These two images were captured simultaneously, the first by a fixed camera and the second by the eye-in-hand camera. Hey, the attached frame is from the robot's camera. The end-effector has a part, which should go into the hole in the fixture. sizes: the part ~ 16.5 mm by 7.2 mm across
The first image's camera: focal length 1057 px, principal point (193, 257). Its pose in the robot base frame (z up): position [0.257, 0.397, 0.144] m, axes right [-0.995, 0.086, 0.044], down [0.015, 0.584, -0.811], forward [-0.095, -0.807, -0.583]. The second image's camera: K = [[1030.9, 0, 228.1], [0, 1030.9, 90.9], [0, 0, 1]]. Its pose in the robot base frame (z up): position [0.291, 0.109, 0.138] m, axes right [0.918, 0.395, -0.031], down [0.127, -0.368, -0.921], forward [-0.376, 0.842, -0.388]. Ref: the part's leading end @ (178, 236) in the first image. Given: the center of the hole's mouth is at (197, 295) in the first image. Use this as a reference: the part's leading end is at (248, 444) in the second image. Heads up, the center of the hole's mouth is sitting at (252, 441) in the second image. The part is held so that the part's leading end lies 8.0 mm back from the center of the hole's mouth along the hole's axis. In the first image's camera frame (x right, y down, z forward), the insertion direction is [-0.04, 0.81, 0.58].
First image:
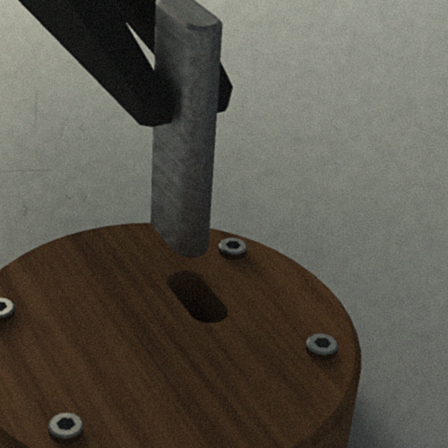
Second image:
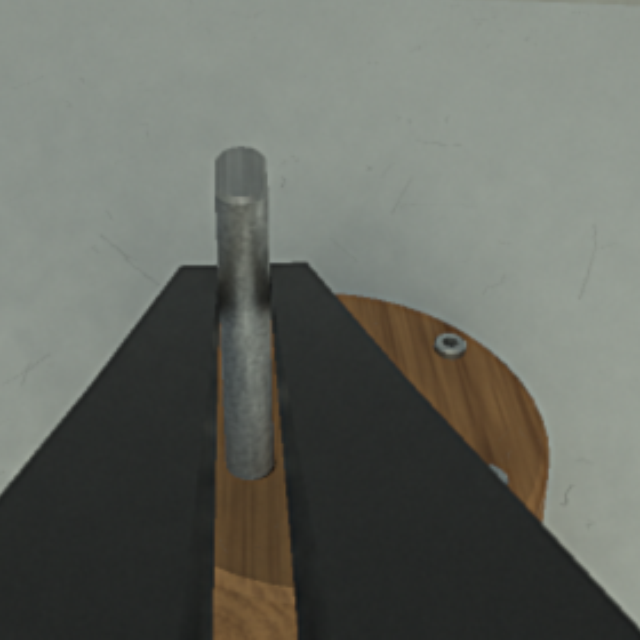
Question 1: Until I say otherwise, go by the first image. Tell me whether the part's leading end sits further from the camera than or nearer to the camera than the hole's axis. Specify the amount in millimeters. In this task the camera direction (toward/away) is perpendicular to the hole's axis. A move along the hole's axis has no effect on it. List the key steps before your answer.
The first image: leading end at (178, 236), hole at (197, 295)
The second image: leading end at (248, 444), hole at (252, 441)
Let g be the gap along the axis, d the offset away from the first image's camera, and s the offset to the right in the first image
s ≈ -4.3 mm
In the first image it looks 11.5 mm out along the axis: 0.79 g + 0.61 d + 0.01 s = 11.5
In the second image it looks -0.5 mm out along the axis: 0.75 g - 0.58 d + 0.33 s = -0.5
Solving: g = 7.9 mm, d = 8.7 mm
So: 8.7 mm further
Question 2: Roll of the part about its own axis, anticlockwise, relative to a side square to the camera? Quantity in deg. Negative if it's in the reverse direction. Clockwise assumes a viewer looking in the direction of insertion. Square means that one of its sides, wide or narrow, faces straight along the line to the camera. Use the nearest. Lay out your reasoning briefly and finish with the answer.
Across its leading end, its midline runs from (166, 240) to (191, 233)
Square to the camera, that would run from (164, 236) to (193, 237)
So it's rolled about 29° anticlockwise
So: 29
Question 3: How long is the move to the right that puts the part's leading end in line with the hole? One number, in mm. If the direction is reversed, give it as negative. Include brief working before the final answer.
Leading end at (178, 236), hole at (197, 295)
Gap along the axis ≈ 8.0 mm
Pushed straight in, it lands at (177, 268)
Its miss has a component of 21.7 px to the left
Scale that way ≈ 5.0 px/mm
Offset = 21.7 / 5.0 = 4.3 mm
So: 4.3
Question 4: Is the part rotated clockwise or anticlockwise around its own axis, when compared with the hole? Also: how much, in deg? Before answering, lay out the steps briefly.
Across its leading end, its midline runs from (166, 240) to (191, 233)
Matched to the hole, that would run from (165, 240) to (191, 233)
So it's rolled about 1° anticlockwise
So: 1° anticlockwise
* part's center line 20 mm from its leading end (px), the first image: (182, 149)
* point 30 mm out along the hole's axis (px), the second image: (247, 289)
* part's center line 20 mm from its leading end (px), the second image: (245, 337)
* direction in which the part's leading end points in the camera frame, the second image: [0.03, 0.92, 0.39]
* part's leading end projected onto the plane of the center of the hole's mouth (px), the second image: (250, 484)
